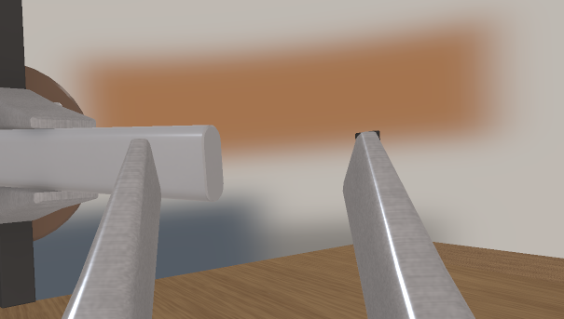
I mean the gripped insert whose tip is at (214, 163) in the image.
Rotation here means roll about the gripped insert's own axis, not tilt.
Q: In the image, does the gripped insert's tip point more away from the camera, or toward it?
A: Toward

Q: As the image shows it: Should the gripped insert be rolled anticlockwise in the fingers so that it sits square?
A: No

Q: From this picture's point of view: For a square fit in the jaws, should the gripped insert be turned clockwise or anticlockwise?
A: Clockwise
